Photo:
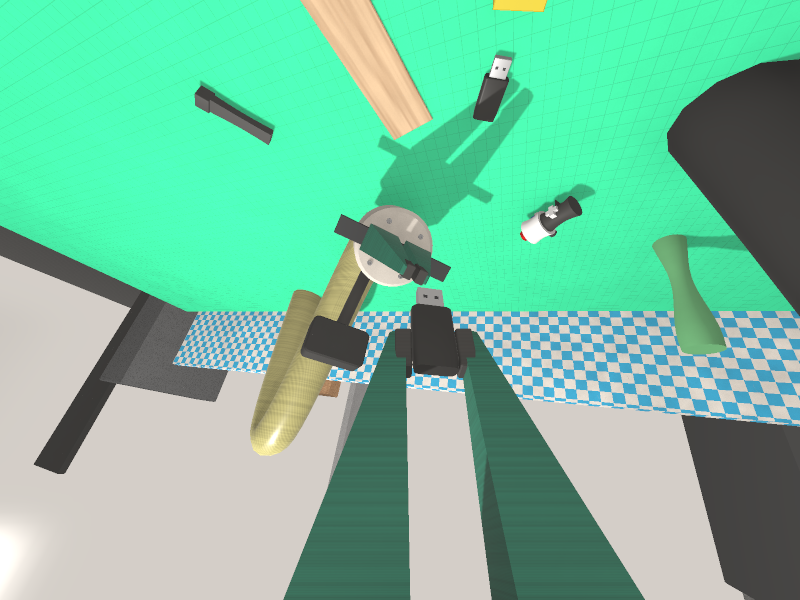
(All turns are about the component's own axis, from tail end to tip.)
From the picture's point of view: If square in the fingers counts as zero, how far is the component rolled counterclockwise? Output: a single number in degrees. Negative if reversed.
-10.5
